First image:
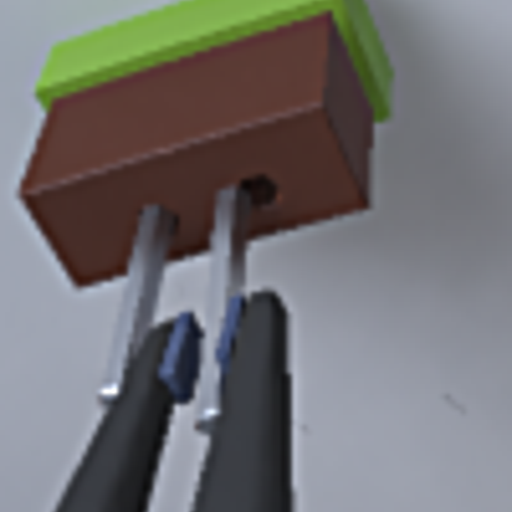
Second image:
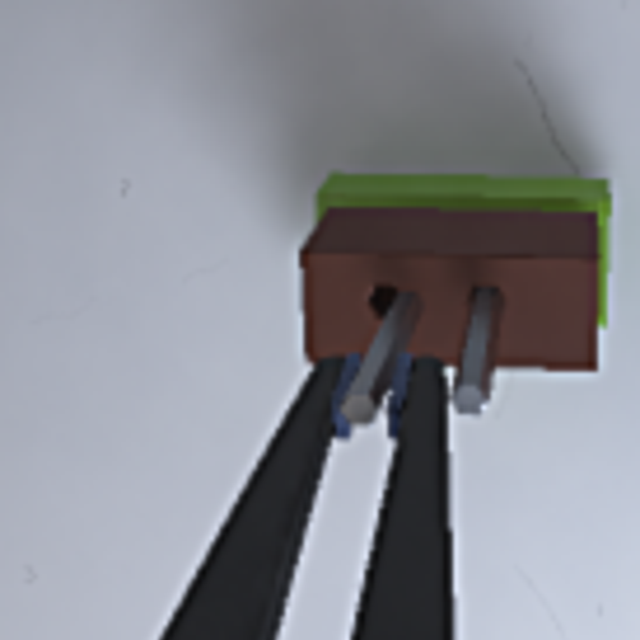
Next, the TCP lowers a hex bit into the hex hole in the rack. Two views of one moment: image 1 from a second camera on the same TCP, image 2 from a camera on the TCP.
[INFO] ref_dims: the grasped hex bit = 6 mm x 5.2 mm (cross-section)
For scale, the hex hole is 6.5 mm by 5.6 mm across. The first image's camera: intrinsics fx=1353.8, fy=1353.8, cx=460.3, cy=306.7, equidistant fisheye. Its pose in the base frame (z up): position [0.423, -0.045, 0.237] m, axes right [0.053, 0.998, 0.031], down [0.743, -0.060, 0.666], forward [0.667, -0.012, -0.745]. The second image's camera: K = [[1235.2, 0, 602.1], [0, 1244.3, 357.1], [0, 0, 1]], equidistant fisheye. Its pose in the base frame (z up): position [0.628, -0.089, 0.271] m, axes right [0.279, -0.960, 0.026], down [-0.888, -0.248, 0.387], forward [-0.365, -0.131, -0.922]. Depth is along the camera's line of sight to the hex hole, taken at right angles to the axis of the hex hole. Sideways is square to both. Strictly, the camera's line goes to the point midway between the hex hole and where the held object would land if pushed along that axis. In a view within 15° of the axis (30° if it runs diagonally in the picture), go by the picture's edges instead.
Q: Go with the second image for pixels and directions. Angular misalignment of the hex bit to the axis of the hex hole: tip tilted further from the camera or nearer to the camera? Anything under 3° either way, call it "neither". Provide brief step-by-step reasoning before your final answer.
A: If it were straight, the hex bit would be seen about 22° from end-on
It's seen about 20° from end-on
Its back end leans 22 - 20 = 2° nearer to the camera, so its tip points further from the camera
Final answer: neither
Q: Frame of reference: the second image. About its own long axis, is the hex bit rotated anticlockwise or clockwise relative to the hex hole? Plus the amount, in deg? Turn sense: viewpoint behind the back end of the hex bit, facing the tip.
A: Can't tell exactly from this view: somewhere between 3° clockwise and 31° anticlockwise. I'd look again from closer, or from another side.
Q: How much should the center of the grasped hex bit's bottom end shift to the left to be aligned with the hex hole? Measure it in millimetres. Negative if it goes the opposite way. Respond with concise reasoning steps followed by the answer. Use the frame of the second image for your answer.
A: Tip at [408, 304], hex hole at [385, 301]
Gap along the axis ≈ 0.3 mm
Pushed straight in, it lands at [409, 304]
Its miss has a component of 23.3 px to the right
Scale that way ≈ 5.68 px/mm
Offset = 23.3 / 5.68 = 4.1 mm
Final answer: 4.1
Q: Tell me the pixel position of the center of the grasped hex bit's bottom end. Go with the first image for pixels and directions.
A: [234, 198]
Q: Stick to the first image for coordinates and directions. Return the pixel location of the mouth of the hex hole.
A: [259, 193]
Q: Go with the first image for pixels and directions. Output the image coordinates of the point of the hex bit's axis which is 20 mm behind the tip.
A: [226, 285]
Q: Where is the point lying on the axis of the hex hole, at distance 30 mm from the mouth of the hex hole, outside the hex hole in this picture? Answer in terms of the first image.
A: [242, 322]
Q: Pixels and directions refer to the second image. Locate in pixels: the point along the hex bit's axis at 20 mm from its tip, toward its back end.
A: [390, 343]
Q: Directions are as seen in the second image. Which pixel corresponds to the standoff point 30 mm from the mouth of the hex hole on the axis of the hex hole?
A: [358, 369]
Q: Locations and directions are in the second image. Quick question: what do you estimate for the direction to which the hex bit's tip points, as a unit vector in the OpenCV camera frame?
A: [0.00, -0.35, 0.94]
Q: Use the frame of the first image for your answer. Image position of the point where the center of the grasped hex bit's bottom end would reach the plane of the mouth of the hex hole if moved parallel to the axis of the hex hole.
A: [234, 197]
